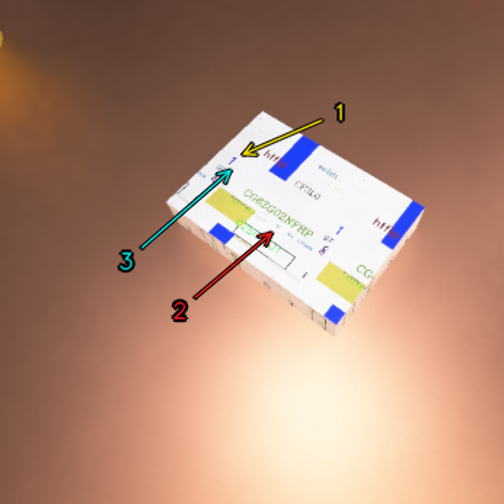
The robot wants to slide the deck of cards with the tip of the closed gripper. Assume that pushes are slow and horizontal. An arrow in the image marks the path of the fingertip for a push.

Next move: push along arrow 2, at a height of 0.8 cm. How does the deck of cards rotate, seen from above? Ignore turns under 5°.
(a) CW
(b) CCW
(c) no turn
c
